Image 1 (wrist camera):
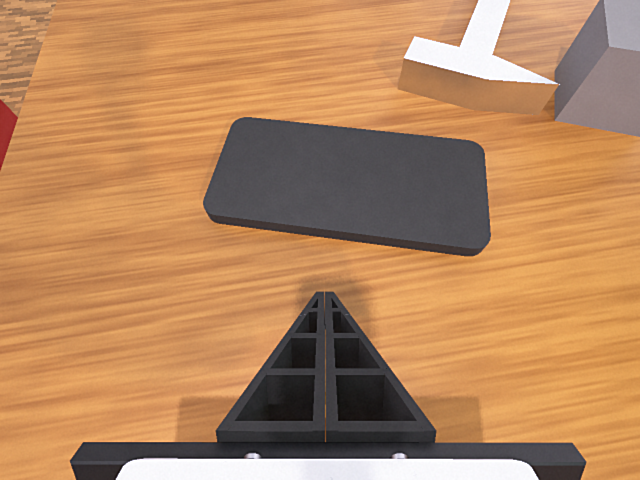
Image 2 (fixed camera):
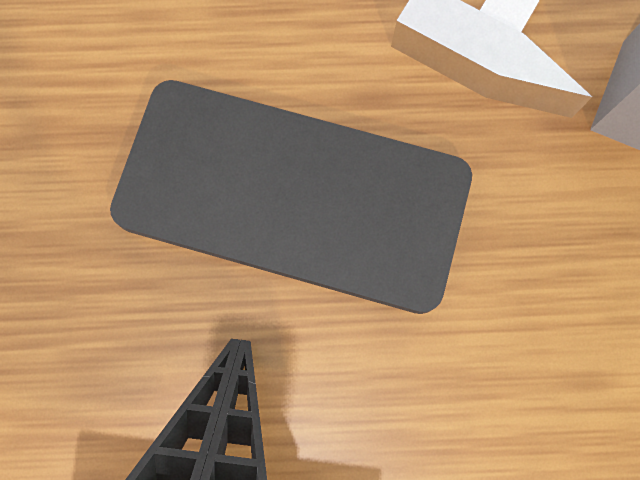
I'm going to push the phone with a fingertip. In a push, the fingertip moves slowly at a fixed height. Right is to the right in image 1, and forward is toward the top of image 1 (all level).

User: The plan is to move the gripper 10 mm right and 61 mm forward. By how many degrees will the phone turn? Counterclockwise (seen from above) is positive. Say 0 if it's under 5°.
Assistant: 0

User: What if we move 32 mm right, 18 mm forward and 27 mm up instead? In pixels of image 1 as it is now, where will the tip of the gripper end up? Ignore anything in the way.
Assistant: [396, 238]
